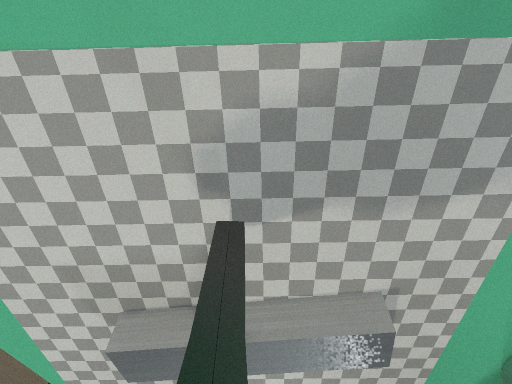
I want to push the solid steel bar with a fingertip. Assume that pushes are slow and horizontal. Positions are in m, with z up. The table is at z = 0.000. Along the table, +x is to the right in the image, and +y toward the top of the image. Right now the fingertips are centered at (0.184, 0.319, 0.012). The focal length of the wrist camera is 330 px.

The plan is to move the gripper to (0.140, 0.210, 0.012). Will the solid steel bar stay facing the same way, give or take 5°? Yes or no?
No

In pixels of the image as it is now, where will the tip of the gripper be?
(166, 364)

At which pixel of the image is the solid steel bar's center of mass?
(250, 338)

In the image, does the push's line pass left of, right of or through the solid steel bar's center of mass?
Left of it

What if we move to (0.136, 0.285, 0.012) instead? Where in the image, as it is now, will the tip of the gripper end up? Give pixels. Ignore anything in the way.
(133, 285)
